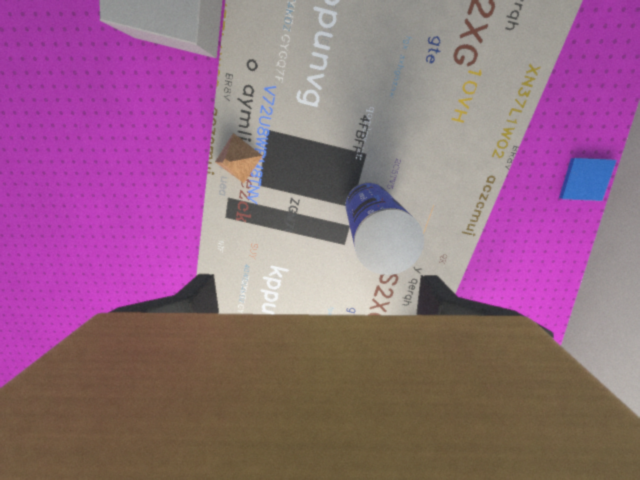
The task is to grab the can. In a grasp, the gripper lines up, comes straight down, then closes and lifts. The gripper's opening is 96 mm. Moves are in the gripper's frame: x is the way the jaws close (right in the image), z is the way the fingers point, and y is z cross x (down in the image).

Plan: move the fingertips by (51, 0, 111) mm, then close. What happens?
It's held firmly, and lifts cleanly.

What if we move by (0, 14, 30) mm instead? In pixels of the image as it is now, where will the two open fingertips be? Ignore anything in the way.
(237, 288) and (401, 289)

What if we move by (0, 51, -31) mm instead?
(207, 431) and (427, 435)

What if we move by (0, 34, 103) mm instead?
(264, 268) and (379, 268)

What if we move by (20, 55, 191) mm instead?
(299, 253) and (384, 253)

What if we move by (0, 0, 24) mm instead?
(231, 271) and (405, 272)

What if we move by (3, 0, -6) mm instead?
(218, 299) and (427, 300)

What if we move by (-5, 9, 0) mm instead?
(209, 308) and (405, 310)

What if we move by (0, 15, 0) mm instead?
(220, 319) and (415, 320)
